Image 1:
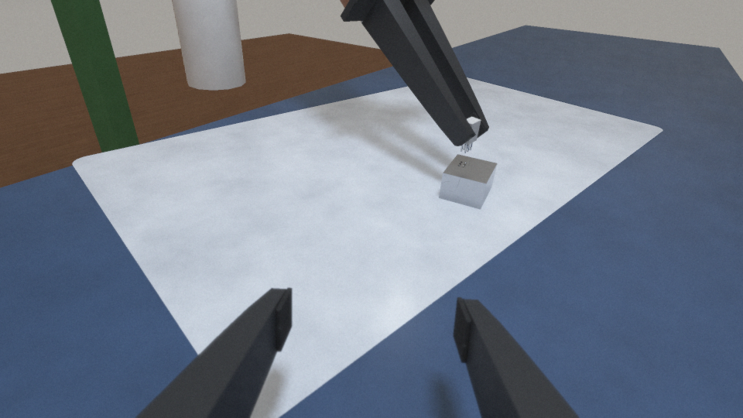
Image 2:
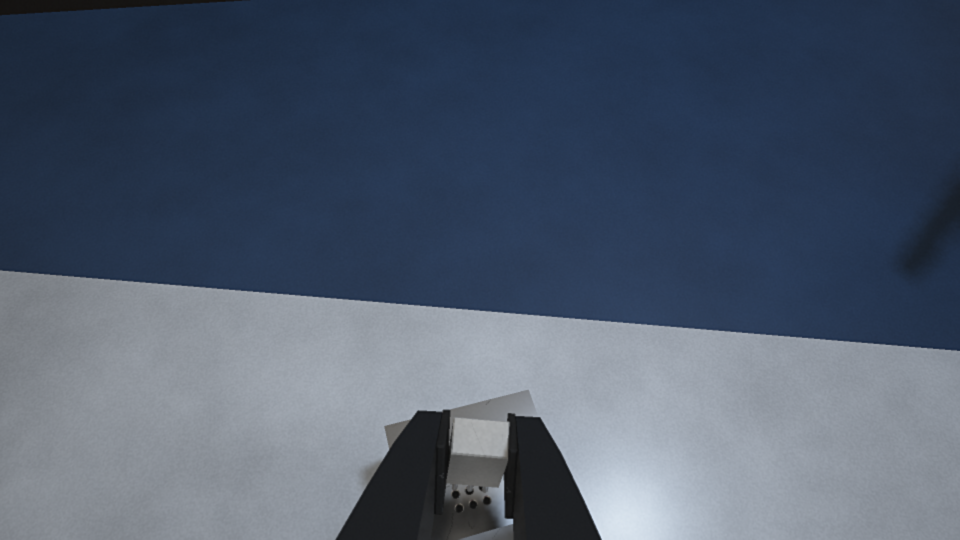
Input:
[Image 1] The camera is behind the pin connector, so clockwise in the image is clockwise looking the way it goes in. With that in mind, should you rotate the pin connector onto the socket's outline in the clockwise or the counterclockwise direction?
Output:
Rotate it in the counterclockwise direction.

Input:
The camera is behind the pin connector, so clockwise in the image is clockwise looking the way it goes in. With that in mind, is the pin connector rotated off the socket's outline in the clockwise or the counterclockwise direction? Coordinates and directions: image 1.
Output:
It's rotated off in the clockwise direction.

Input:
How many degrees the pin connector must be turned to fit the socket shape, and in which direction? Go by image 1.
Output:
18.9° counterclockwise

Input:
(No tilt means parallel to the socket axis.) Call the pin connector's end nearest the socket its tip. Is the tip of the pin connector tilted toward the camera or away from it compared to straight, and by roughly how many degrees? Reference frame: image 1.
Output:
Away from the camera, 4.5°

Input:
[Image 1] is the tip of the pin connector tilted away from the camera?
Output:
yes

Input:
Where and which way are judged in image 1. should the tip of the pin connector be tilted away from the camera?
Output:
no
